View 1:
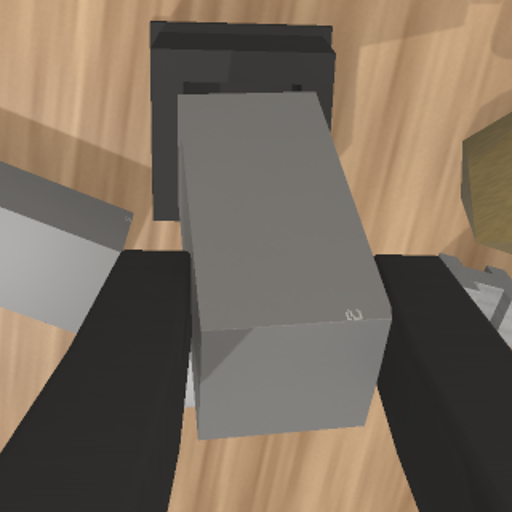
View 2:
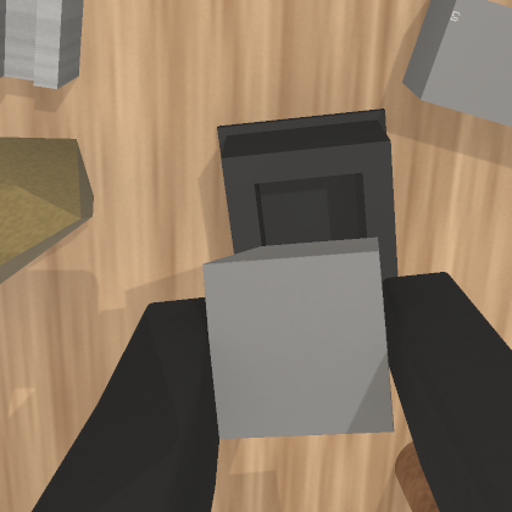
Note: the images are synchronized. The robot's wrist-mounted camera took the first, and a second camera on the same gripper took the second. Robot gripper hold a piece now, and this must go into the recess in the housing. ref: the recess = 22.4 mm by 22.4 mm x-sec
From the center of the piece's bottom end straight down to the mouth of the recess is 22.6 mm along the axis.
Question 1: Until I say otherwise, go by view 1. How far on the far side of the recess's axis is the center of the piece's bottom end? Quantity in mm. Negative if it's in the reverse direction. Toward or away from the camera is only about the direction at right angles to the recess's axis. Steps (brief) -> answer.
View 1: tip at (243, 148), recess at (241, 139)
View 2: tip at (323, 300), recess at (313, 228)
Let g be the gap along the axis, d the offset away from view 1's camera, and s the offset to the right in view 1
s ≈ 0.3 mm
In view 1 it looks 1.3 mm out along the axis: 0.29 g + 0.96 d = 1.3
In view 2 it looks 13.2 mm out along the axis: 0.36 g - 0.93 d + 0.04 s = 13.2
Solving: g = 22.5 mm, d = -5.5 mm
Answer: -5.5

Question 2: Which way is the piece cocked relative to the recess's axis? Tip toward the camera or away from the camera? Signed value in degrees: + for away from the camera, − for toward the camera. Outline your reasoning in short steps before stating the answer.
If it were straight, the piece would be seen about 18° from end-on
It's seen about 38° from end-on
Its back end leans 38 - 18 = 20° away from the camera, so its tip points toward the camera
Answer: -20

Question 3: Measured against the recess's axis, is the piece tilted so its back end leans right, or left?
Right

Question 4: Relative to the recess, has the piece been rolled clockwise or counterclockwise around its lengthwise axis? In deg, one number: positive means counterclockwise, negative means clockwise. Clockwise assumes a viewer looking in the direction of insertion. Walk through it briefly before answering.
Across its tip, its midline runs from (177, 150) to (308, 145)
Matched to the recess, that would run from (177, 150) to (308, 145)
So it's rolled about 0°
Answer: 0
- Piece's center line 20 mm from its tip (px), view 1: (260, 233)
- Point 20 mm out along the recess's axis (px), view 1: (243, 174)
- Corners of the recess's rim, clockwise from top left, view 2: (254, 183), (362, 172), (369, 271), (266, 282)
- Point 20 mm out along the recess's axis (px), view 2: (319, 267)
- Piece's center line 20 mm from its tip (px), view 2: (314, 315)
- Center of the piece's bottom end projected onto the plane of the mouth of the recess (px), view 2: (316, 252)
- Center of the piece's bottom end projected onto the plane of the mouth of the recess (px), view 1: (241, 112)

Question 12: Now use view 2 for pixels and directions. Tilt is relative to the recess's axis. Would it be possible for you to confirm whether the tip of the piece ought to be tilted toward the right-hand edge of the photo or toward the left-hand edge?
It ought to be tilted toward the left-hand edge.

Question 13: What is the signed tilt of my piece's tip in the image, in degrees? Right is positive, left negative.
5°
